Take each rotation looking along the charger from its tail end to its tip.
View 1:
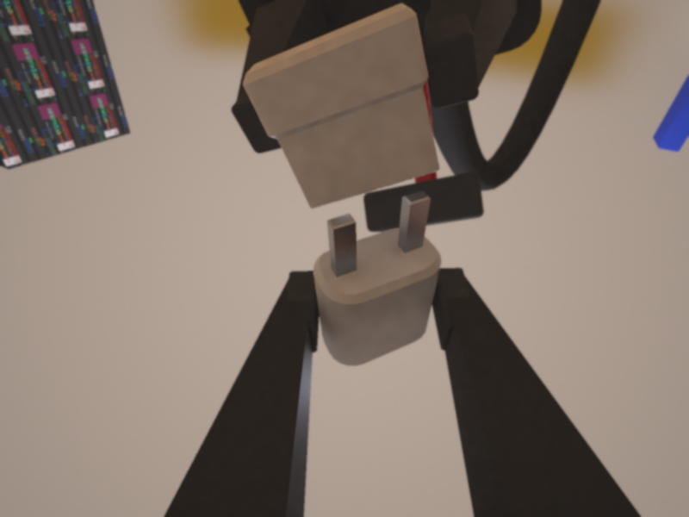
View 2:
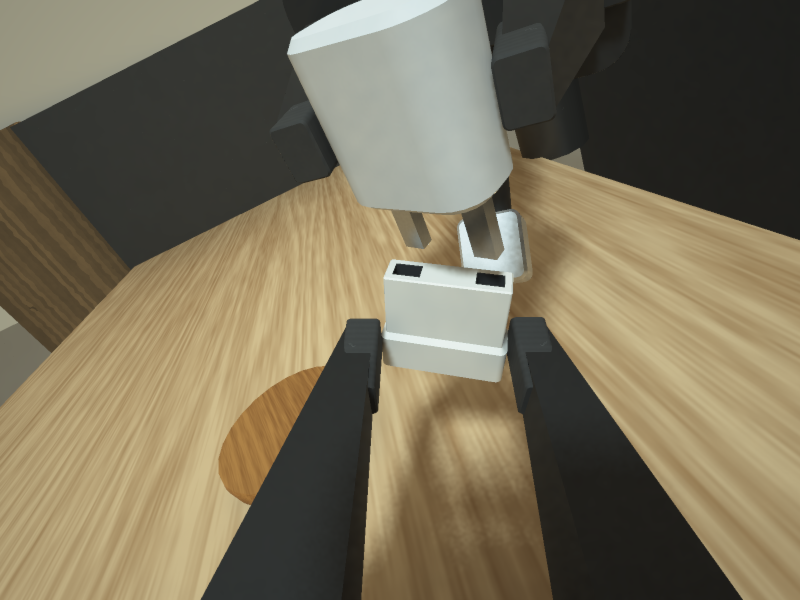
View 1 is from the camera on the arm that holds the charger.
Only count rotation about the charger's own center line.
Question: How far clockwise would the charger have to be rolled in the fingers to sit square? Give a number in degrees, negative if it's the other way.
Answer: -24
